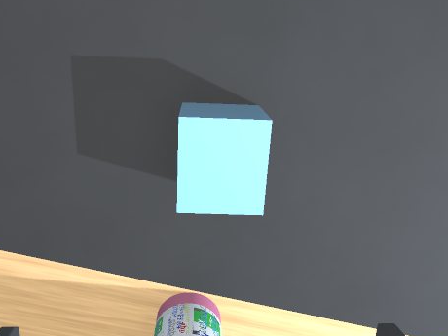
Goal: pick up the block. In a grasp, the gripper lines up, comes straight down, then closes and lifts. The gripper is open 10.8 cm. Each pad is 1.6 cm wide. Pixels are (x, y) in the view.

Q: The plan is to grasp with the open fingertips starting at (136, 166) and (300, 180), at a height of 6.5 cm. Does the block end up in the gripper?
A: No.
